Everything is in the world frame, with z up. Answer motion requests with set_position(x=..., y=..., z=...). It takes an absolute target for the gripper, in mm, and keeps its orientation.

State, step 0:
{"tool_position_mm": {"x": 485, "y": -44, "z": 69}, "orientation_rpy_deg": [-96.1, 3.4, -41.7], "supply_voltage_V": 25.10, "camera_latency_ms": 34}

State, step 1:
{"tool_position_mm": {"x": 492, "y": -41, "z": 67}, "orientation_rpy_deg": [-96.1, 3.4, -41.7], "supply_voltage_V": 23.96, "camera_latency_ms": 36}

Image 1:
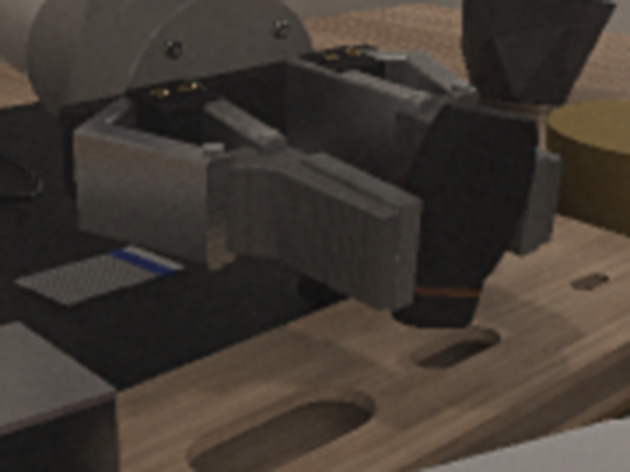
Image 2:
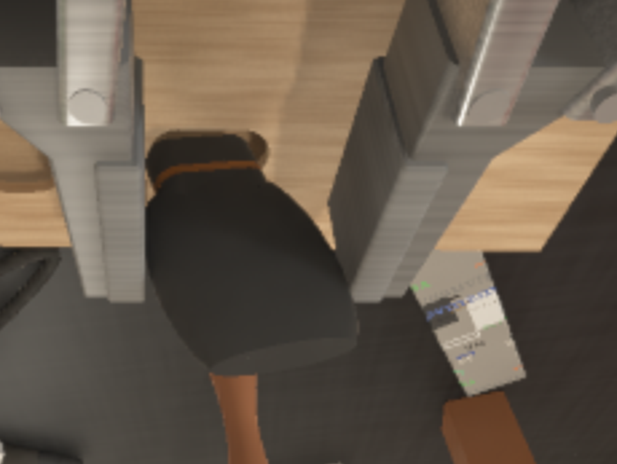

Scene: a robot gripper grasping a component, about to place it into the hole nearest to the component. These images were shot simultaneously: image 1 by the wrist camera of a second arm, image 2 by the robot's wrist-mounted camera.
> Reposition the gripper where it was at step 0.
set_position(x=485, y=-44, z=69)
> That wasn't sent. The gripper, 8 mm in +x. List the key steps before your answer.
Now at {"x": 492, "y": -41, "z": 67}
Move by {"x": 8, "y": 0, "z": 0}
x: 492 + 8 = 500
y: -41 + 0 = -41
z: 67 + 0 = 67
So: set_position(x=500, y=-41, z=67)
